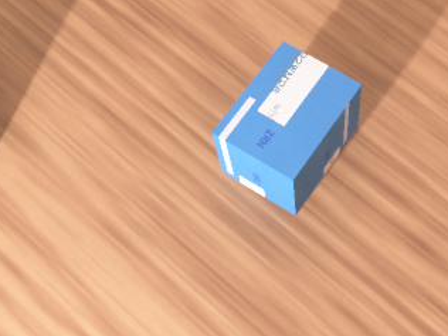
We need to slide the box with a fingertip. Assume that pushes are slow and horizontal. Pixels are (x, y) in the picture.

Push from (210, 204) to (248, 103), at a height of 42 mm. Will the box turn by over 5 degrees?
Yes.

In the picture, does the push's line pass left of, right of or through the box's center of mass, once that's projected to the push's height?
Left of it

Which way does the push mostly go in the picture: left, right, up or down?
up
